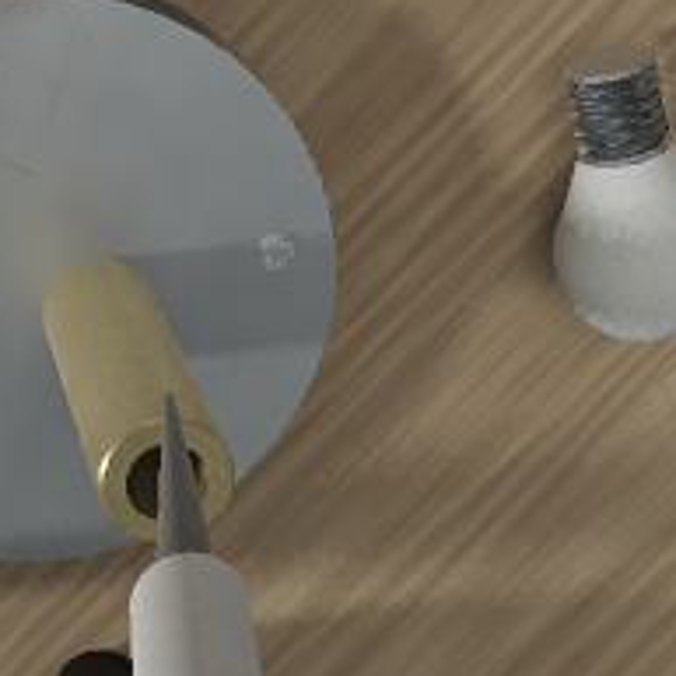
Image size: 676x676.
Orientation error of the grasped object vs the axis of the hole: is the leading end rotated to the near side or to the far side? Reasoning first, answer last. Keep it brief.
If it were straight, the grasped object would be seen about 25° from end-on
It's seen about 20° from end-on
Its back end leans 25 - 20 = 5° to the near side, so its leading end points to the far side
=> Far side
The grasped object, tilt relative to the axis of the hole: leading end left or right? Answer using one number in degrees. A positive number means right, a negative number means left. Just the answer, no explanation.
6
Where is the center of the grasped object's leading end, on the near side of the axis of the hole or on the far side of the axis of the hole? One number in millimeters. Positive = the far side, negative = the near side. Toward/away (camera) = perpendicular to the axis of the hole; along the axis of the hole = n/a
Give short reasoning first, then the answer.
Leading end at [169, 398], hole at [167, 482]
Gap along the axis ≈ 1.3 mm
Pushed straight in, it lands at [167, 393]
Its miss has a component of 82.4 px to the near side
Scale that way ≈ 8.97 px/mm
Offset = 82.4 / 8.97 = 9.2 mm
=> -9.2
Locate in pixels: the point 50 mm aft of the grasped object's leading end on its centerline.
[191, 621]
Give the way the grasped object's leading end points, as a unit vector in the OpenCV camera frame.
[-0.11, -0.36, 0.93]
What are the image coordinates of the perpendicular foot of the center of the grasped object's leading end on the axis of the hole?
[169, 487]
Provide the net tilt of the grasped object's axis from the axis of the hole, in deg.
8°
